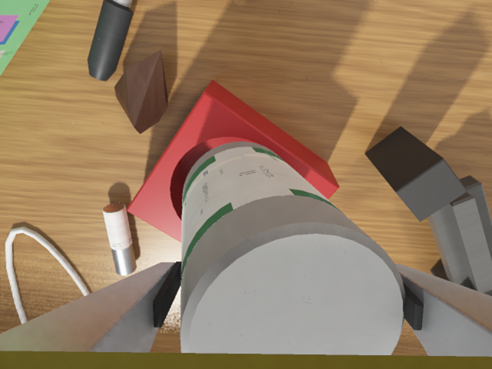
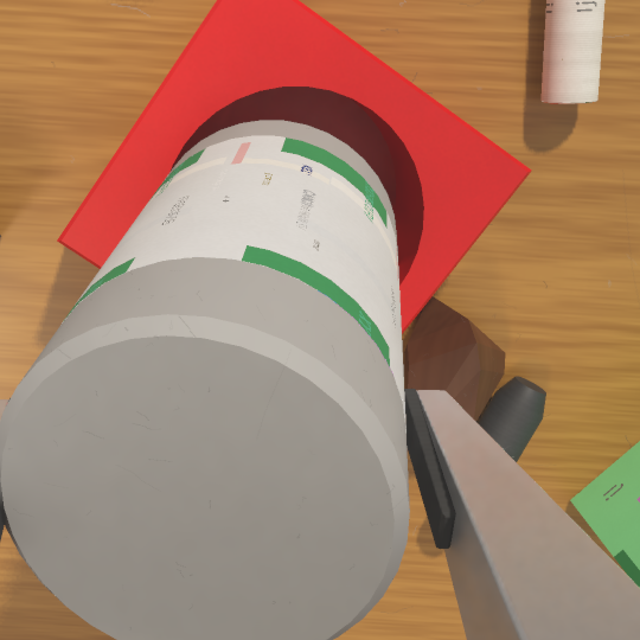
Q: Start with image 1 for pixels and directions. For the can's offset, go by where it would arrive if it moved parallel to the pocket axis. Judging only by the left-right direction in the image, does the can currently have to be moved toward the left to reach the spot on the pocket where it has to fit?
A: Yes
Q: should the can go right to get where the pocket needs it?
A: no
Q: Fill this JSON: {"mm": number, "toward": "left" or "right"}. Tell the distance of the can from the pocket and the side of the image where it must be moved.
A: {"mm": 5.1, "toward": "left"}
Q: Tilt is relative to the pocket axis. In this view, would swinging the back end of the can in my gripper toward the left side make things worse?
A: No
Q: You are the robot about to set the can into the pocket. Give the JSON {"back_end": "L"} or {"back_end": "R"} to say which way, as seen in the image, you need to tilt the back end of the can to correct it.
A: {"back_end": "L"}
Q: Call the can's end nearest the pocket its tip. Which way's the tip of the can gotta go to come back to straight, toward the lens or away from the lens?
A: Toward
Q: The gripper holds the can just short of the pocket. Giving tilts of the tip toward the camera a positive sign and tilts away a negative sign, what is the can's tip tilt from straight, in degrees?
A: -9°
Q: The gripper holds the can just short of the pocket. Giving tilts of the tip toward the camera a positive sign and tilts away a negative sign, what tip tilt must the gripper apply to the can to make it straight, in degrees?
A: +9°
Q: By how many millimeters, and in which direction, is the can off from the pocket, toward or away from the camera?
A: 3.2 mm toward the camera
